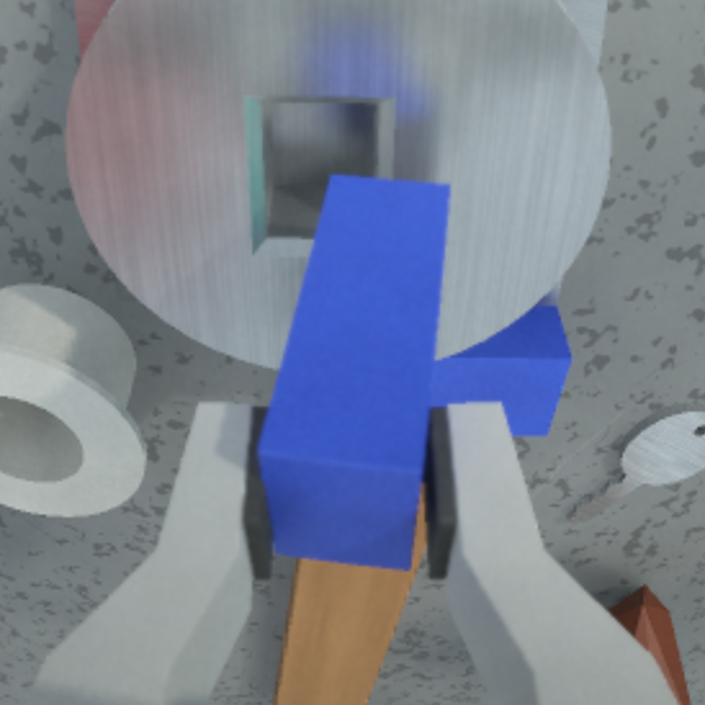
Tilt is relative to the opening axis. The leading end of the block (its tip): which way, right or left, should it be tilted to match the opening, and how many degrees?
Left, 9°

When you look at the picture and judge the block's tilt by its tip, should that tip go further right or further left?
The tip should go further left.

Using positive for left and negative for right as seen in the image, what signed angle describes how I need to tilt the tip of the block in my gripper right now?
9°

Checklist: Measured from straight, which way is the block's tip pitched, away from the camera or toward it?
The tip is pitched 6° toward the camera.

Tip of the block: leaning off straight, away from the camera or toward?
Toward

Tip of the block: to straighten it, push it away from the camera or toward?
Away

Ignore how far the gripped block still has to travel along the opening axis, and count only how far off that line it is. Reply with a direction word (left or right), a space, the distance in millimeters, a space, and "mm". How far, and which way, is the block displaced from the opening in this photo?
right 10 mm

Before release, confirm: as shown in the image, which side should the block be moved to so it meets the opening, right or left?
Left

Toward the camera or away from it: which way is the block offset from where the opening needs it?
Away

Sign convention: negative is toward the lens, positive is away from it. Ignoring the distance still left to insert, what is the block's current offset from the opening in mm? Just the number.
5
